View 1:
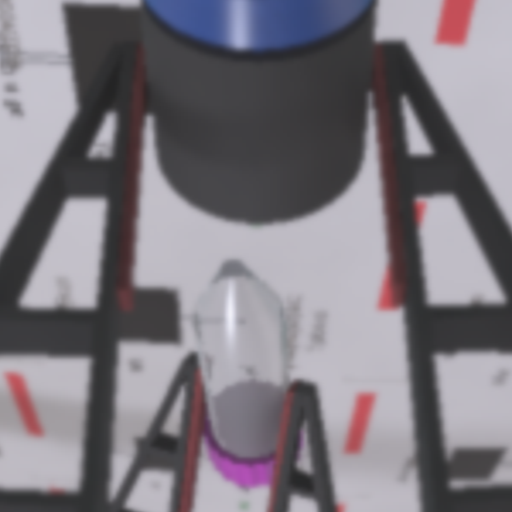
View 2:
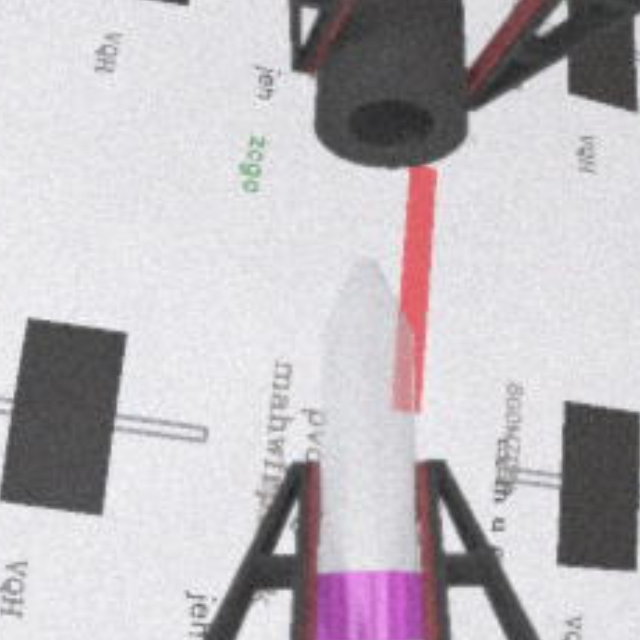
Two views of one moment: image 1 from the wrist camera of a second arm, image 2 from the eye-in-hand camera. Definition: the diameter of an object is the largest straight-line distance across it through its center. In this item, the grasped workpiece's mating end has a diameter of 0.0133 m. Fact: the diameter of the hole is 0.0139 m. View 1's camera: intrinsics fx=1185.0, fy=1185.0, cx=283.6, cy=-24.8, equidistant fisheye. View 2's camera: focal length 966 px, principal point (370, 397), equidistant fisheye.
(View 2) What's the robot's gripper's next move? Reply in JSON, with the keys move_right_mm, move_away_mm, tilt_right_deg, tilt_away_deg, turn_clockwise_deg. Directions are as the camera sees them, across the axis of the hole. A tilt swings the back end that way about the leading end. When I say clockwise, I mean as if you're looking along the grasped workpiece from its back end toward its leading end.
{"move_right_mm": 3.6, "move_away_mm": 1.5, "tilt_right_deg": -2, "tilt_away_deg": -2, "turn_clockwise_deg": 0}
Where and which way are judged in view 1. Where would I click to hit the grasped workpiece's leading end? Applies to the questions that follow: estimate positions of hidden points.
(232, 268)
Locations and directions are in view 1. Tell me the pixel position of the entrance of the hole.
(260, 142)
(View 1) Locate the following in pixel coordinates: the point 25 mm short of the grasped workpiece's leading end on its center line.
(244, 360)
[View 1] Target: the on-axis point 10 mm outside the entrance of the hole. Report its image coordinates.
(260, 195)
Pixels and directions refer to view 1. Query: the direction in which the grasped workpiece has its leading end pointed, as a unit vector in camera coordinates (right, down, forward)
[-0.03, -0.75, -0.67]
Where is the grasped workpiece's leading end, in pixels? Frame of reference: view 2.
(365, 261)
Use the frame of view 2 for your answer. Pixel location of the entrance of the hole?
(391, 128)
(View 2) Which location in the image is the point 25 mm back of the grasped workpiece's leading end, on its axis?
(367, 425)
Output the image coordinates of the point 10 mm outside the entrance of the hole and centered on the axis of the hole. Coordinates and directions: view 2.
(390, 180)
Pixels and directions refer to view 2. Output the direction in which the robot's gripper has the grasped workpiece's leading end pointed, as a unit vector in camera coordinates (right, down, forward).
[-0.01, -0.96, 0.28]
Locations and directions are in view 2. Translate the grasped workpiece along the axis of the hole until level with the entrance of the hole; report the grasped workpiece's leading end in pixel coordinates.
(369, 122)
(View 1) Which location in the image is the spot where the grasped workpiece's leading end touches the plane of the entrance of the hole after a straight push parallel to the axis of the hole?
(227, 144)
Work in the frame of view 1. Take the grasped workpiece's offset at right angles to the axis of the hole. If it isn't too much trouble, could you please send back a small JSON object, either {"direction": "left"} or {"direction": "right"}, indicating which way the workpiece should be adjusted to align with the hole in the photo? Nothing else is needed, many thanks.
{"direction": "right"}
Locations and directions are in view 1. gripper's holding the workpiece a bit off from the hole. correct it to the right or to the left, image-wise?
to the right
